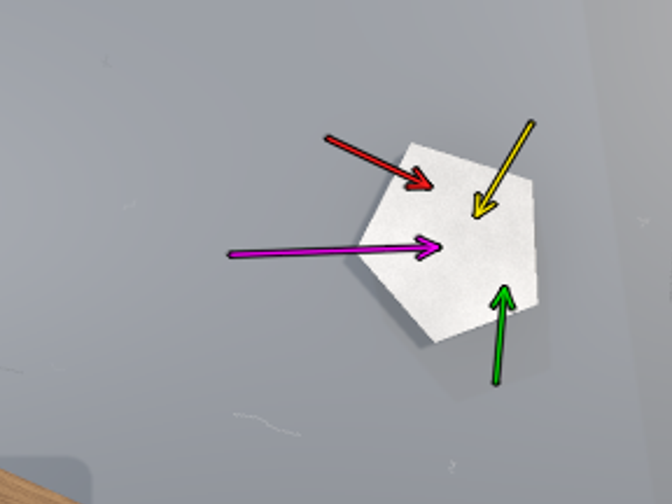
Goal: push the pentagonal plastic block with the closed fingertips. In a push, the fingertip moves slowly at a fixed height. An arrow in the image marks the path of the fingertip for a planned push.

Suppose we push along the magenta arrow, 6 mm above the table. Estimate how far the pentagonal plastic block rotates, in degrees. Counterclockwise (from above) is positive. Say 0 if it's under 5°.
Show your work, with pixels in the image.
The push goes from [230, 254] to [437, 247].
In the image, it goes mostly right.
The center of mass is at [457, 246].
The push's line passes through the center of mass.
Pushing right, through the center of mass, slides it with almost no turn.
Answer: 0
